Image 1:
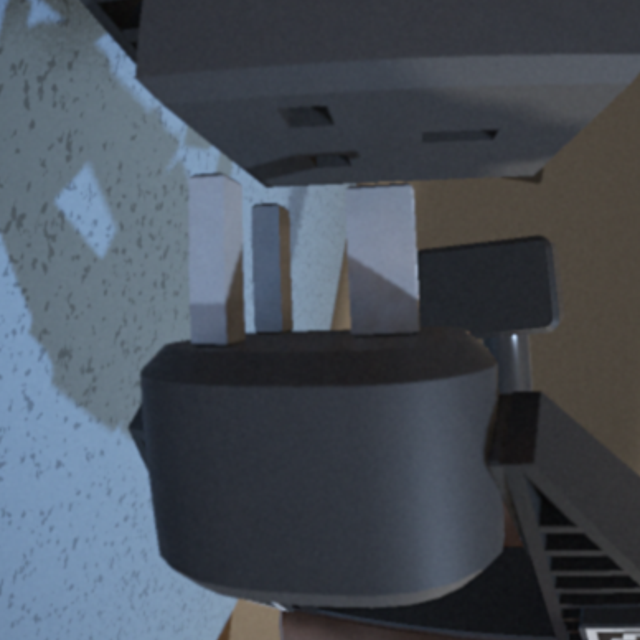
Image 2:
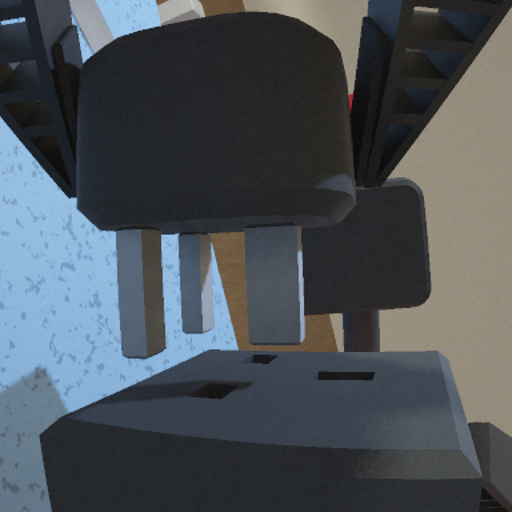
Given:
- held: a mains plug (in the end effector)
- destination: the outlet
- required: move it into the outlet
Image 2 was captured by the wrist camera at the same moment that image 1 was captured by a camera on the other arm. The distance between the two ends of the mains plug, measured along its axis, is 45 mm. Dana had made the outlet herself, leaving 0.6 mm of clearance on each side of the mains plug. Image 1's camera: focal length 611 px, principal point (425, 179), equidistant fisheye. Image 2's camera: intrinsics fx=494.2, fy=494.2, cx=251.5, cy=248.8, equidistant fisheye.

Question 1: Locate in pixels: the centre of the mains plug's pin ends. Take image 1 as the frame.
(319, 189)
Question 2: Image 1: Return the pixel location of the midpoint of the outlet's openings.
(398, 138)
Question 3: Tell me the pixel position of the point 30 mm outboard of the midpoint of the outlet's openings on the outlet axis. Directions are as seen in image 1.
(411, 388)
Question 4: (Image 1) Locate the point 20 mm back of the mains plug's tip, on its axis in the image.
(326, 351)
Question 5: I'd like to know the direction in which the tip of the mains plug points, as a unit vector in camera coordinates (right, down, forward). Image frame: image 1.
[-0.05, -0.98, 0.18]
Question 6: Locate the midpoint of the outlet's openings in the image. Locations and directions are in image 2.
(297, 375)
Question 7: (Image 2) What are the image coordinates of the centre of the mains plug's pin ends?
(230, 343)
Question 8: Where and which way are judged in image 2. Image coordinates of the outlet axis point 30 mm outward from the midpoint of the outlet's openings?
(290, 183)
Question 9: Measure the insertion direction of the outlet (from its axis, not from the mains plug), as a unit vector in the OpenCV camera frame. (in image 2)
[0.04, 1.00, -0.01]
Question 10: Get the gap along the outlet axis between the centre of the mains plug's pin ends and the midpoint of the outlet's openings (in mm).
5.4
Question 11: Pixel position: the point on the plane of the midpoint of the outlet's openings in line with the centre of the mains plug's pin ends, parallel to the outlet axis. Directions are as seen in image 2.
(232, 376)
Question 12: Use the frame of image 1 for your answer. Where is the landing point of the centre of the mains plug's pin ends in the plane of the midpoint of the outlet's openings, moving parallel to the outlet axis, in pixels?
(319, 147)
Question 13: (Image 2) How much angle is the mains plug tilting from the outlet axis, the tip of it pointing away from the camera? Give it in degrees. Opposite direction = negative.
0.0
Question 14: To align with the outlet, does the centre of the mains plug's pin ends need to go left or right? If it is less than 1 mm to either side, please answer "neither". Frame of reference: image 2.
Right
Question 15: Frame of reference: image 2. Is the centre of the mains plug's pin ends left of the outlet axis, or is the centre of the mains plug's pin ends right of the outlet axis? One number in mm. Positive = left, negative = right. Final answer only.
10.3
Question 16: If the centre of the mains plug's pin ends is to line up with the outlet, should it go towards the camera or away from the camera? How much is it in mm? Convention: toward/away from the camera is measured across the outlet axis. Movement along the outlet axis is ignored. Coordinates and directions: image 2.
0.7 mm towards
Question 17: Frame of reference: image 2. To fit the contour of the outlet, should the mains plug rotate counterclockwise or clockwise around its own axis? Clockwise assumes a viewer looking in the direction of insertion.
Clockwise
